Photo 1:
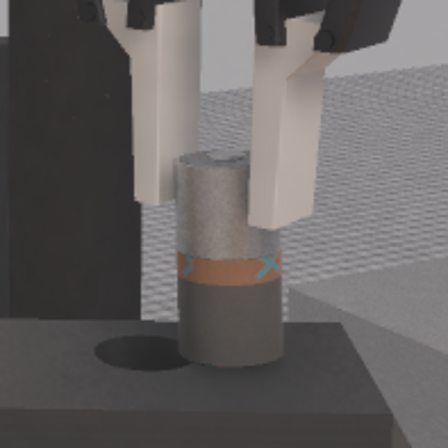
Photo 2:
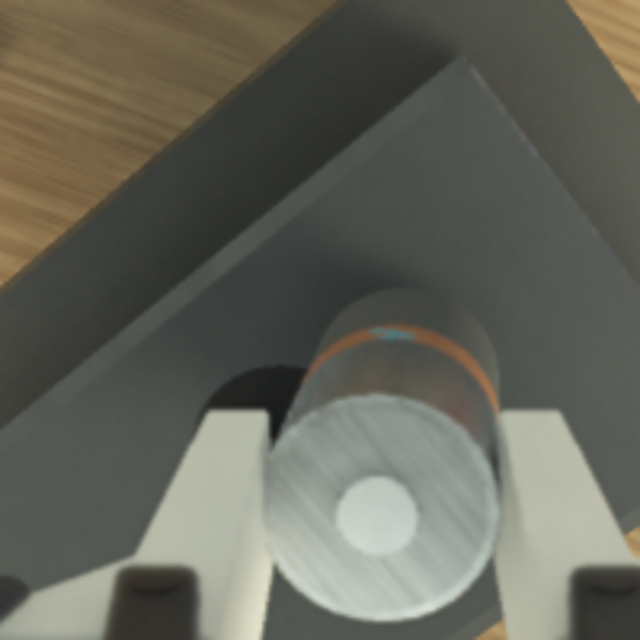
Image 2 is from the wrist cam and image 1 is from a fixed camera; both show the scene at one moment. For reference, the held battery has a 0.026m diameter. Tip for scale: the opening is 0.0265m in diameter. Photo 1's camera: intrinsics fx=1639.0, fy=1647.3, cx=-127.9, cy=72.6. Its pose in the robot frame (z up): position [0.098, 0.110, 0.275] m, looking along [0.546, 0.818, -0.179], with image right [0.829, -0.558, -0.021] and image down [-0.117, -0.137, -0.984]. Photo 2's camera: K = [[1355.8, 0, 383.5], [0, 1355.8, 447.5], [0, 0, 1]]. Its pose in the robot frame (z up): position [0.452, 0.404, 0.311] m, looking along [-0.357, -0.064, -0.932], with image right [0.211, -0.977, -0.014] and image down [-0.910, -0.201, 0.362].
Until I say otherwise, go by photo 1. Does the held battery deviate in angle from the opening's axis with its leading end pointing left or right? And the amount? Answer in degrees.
right, 2.2°
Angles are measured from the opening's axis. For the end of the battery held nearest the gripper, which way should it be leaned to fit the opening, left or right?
right
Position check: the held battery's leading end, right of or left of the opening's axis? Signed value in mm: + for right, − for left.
21
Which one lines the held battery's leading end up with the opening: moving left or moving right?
left
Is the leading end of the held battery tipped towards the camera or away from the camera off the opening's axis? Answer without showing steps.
towards
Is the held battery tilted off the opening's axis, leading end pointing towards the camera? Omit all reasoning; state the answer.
yes
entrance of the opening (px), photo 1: (145, 352)
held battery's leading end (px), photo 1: (230, 352)
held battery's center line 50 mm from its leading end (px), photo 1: (226, 158)
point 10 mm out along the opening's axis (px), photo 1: (145, 315)
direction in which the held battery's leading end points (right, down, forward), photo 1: [0.05, 0.99, 0.12]
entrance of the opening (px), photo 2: (282, 452)
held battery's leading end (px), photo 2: (406, 377)
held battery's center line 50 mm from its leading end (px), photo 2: (378, 513)
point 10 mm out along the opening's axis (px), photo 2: (276, 479)
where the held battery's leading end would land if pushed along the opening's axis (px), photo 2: (406, 375)
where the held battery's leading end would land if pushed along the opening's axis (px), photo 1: (230, 356)
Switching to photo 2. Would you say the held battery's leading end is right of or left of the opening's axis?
right
